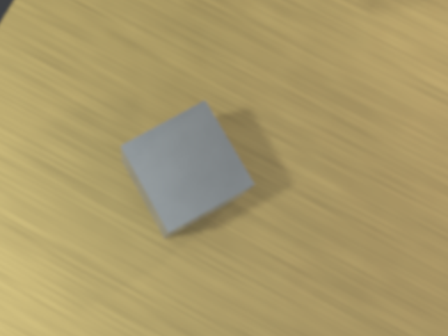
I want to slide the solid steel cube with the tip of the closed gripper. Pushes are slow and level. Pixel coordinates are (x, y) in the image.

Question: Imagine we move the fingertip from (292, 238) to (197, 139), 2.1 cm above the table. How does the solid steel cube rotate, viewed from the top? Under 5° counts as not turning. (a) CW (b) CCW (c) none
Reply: b
